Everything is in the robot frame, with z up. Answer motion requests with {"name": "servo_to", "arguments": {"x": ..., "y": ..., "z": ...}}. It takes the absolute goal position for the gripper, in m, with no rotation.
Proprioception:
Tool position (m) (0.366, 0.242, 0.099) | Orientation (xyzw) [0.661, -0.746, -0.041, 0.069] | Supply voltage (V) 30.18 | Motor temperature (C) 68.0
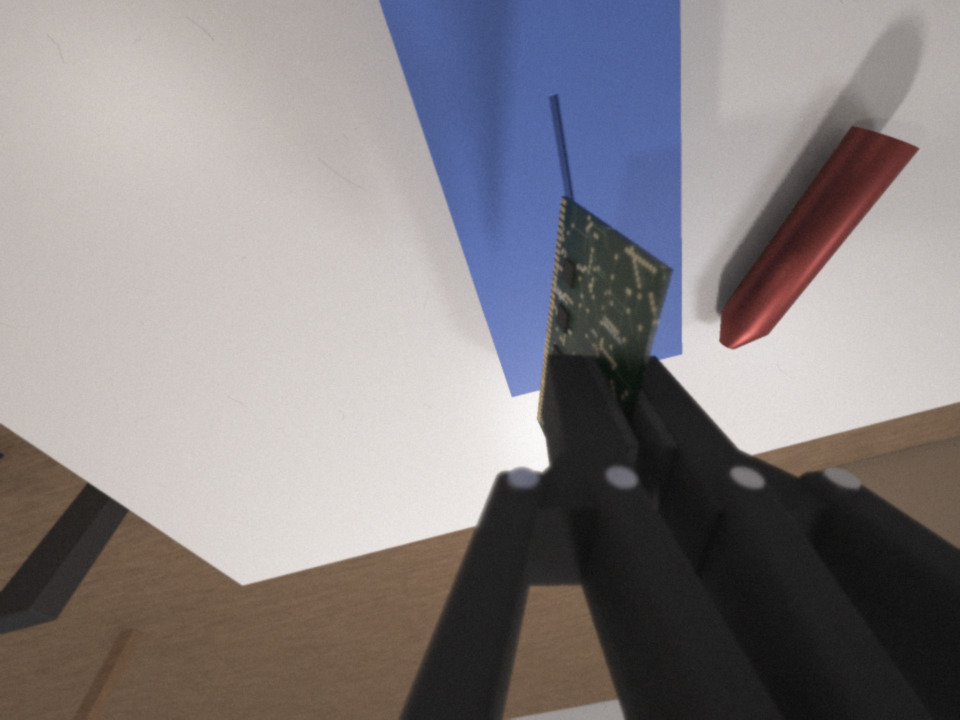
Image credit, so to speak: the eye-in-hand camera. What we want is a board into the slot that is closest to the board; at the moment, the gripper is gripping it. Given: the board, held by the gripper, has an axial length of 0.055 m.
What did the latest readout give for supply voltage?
30.18 V
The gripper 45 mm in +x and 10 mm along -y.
{"name": "servo_to", "arguments": {"x": 0.411, "y": 0.232, "z": 0.099}}
